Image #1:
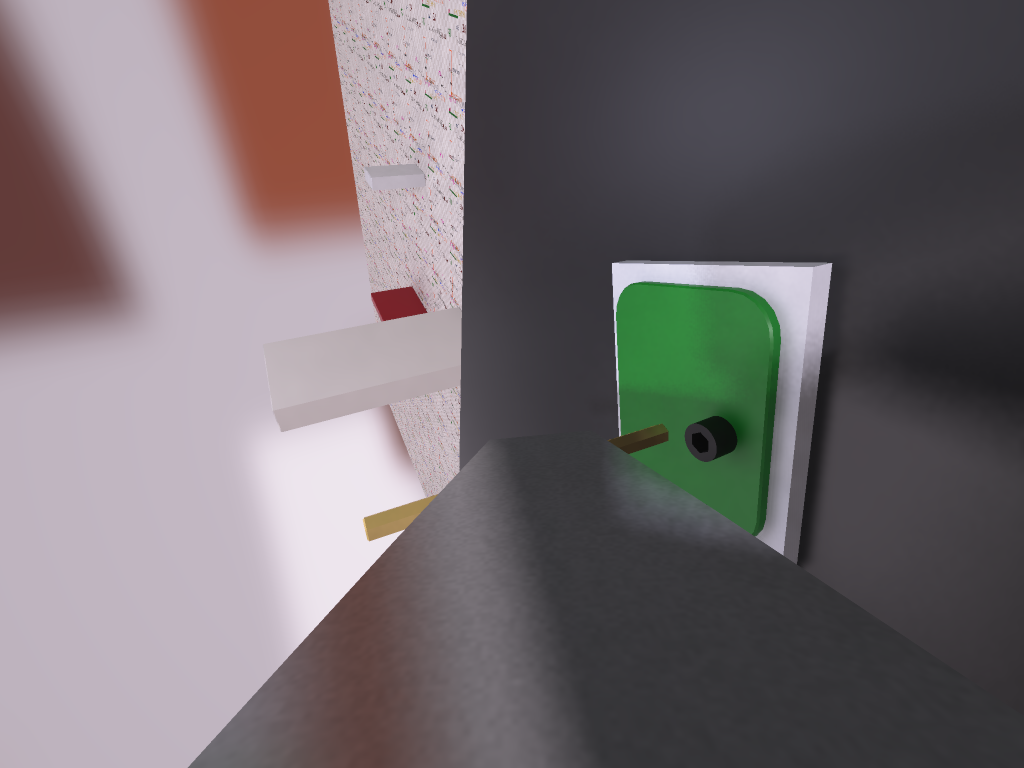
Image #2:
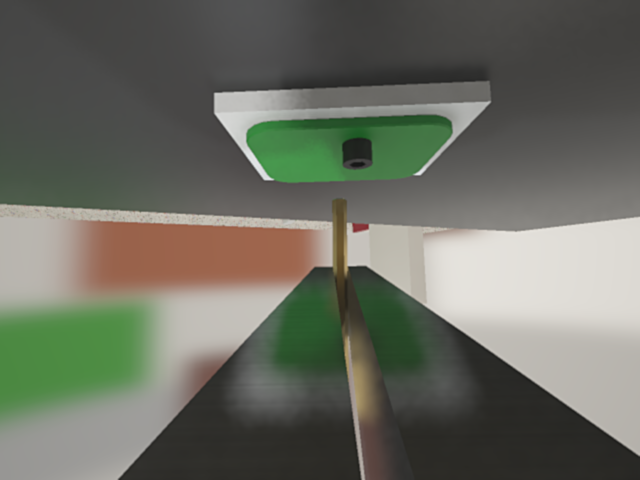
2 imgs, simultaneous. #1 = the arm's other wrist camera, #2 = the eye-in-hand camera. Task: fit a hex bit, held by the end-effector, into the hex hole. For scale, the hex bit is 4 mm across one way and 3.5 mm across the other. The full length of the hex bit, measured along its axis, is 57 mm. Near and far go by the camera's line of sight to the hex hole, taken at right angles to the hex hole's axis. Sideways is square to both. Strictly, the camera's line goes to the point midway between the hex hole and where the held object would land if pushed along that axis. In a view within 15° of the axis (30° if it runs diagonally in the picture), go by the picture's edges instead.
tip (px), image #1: (663, 432)
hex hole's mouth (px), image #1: (700, 442)
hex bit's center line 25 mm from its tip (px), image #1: (550, 469)
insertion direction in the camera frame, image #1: [0.89, -0.24, 0.38]
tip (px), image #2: (339, 199)
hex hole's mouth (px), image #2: (357, 164)
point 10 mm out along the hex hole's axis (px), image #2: (358, 200)
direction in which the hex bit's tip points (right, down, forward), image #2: [-0.01, -1.00, 0.06]
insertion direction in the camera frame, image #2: [-0.02, -0.99, 0.10]
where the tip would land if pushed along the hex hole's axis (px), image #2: (338, 165)
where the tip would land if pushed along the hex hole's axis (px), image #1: (699, 418)
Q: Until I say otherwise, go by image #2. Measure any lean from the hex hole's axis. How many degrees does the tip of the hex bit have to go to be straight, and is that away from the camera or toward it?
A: 2°, away from the camera
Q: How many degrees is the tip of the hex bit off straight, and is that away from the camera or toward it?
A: 2°, toward the camera
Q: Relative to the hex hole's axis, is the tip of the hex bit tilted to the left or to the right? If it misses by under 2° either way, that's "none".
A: none
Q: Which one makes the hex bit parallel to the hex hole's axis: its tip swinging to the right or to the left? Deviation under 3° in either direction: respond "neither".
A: neither
